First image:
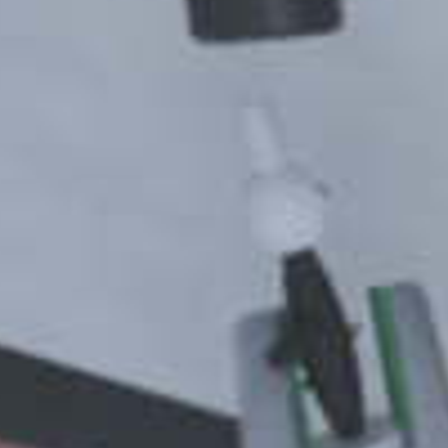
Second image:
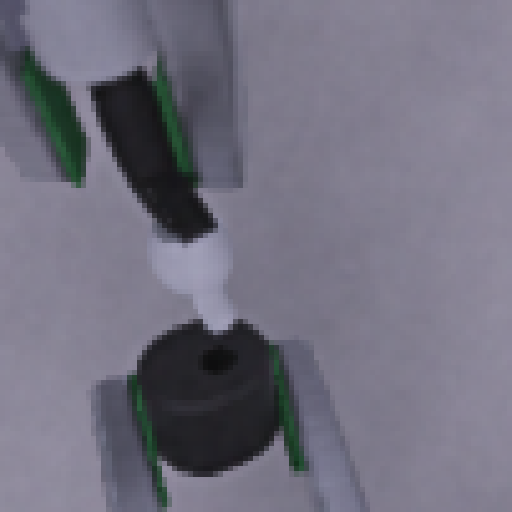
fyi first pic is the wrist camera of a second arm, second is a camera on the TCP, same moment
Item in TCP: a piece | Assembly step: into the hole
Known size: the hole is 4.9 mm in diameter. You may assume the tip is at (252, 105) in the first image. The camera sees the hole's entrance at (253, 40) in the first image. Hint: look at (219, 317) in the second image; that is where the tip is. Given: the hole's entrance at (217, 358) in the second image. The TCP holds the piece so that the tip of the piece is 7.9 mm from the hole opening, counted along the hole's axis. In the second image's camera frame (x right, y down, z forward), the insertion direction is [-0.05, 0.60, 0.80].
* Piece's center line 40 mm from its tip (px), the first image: (342, 402)
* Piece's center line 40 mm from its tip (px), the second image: (117, 78)
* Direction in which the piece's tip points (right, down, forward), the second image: [0.09, 0.54, 0.84]
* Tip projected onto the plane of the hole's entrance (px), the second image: (226, 356)
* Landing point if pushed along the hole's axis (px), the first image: (243, 41)
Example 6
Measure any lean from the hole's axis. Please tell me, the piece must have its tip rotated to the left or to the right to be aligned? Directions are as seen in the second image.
To the left.
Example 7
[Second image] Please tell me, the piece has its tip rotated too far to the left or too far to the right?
Too far to the right.
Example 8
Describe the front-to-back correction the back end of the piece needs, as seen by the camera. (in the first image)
Leaning away from the camera
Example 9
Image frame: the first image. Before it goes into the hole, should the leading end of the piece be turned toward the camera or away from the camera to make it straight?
toward
